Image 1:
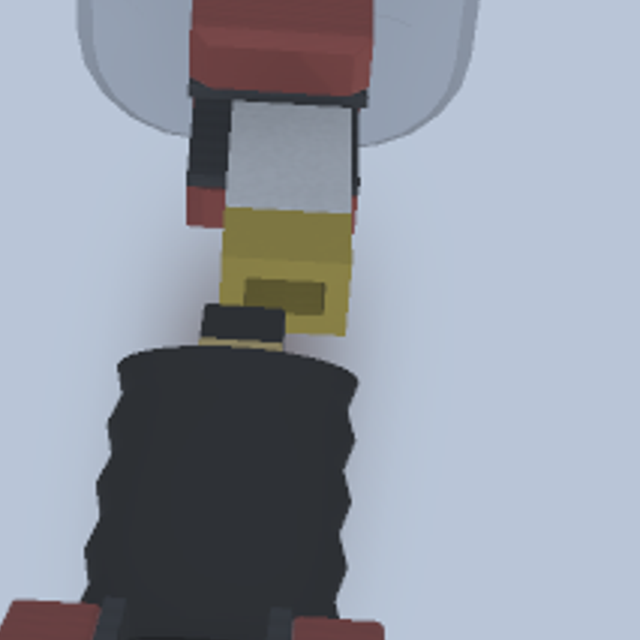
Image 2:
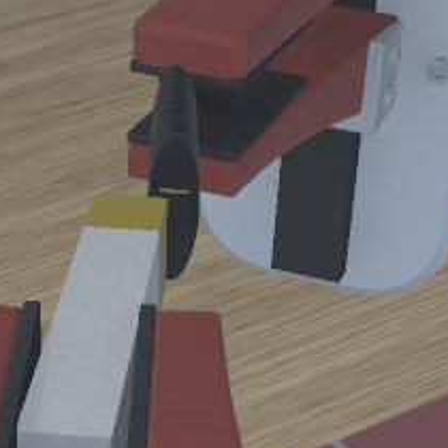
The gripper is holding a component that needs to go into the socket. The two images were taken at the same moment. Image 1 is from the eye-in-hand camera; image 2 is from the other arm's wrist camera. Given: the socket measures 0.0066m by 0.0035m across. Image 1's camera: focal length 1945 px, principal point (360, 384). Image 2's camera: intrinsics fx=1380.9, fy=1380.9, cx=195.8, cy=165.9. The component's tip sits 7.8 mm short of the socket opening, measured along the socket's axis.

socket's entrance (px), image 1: (284, 297)
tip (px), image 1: (244, 320)
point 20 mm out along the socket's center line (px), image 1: (278, 464)
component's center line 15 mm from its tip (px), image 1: (227, 465)
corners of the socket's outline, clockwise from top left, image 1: (244, 277), (326, 282), (323, 316), (243, 311)
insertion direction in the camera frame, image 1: [-0.01, -0.65, 0.76]
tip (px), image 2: (172, 233)
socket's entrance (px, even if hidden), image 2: (130, 240)
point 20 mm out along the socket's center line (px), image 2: (152, 158)
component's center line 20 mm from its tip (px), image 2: (173, 161)
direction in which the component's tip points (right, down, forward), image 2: [0.01, 0.40, -0.92]
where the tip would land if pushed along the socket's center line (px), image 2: (165, 268)
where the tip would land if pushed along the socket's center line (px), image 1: (248, 259)
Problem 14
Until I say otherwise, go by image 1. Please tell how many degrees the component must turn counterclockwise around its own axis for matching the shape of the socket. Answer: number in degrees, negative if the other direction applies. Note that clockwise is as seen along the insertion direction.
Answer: -1
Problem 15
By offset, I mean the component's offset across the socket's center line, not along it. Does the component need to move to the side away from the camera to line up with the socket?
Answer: Yes
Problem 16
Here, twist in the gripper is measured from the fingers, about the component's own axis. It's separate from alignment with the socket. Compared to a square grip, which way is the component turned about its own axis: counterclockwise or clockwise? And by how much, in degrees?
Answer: 0 degrees
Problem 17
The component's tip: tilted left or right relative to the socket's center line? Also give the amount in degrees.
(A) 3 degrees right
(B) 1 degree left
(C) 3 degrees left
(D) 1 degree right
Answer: A
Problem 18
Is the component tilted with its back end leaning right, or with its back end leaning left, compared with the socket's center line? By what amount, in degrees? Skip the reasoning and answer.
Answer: 3 degrees left
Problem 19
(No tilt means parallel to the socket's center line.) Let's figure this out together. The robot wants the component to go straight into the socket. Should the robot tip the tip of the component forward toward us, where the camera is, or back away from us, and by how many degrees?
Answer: Back away from us, 6 degrees.
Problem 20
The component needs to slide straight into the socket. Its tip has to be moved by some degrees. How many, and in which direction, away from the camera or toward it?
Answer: 6 degrees, away from the camera.
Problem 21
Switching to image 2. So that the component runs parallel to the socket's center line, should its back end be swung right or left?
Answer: right
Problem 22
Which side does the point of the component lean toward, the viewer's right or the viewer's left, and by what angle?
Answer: The viewer's right, 5°
